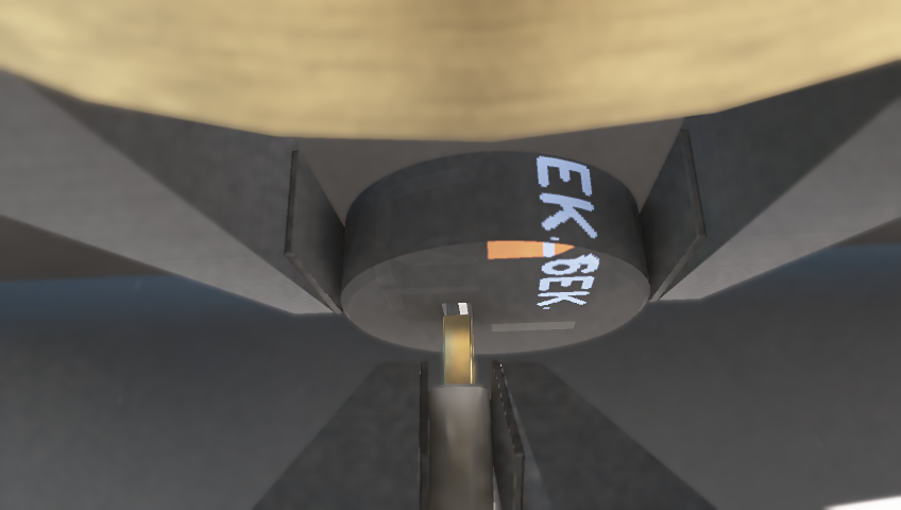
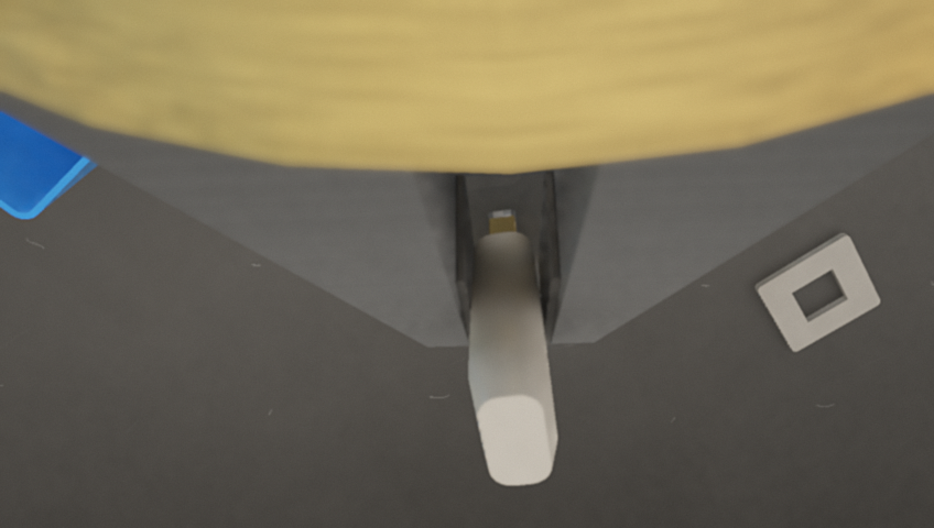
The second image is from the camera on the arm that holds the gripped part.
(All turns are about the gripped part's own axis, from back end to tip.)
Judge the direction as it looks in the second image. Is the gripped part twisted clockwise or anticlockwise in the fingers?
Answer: Anticlockwise
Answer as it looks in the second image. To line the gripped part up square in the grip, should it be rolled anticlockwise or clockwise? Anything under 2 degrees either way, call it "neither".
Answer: Clockwise
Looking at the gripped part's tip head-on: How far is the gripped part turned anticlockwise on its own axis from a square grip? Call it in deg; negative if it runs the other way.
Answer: -6
